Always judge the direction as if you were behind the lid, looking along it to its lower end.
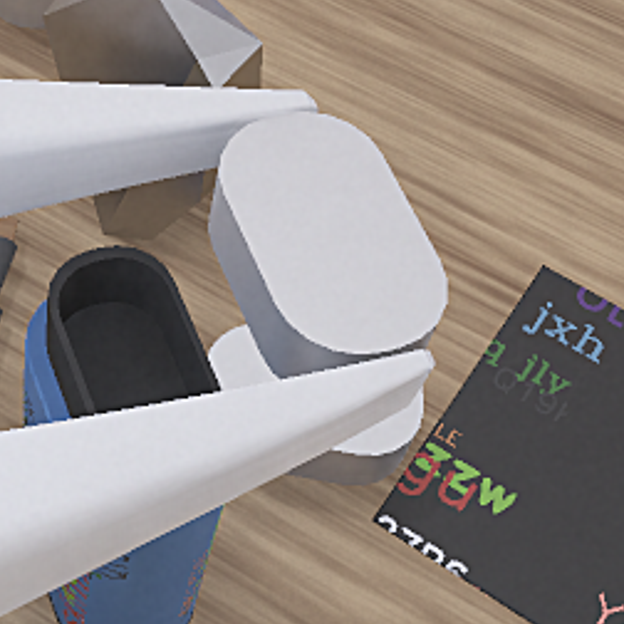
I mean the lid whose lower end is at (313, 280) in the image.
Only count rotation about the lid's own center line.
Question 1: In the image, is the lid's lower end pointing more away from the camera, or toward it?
Away

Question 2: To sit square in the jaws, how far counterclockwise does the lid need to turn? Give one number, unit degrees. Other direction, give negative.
-1.9

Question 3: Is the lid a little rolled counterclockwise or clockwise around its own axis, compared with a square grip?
Counterclockwise
